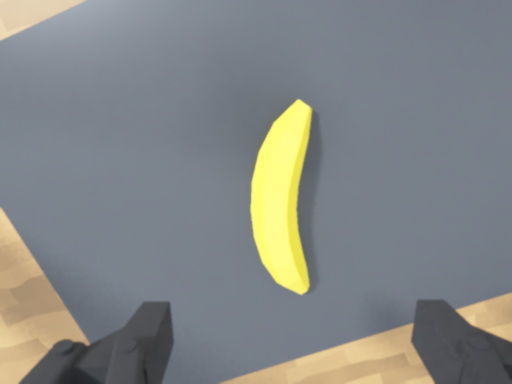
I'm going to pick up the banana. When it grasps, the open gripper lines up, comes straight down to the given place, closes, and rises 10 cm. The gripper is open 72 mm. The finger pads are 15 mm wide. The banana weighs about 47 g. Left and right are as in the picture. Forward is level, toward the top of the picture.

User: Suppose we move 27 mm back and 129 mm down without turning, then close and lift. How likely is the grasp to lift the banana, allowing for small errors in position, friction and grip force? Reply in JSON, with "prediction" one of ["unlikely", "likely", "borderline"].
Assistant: {"prediction": "likely"}

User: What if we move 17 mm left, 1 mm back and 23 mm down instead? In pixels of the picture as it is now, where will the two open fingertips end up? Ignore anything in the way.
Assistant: [138, 285] and [339, 283]

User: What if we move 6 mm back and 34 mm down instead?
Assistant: [192, 279] and [376, 278]

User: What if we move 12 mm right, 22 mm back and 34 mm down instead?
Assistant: [223, 314] and [401, 313]
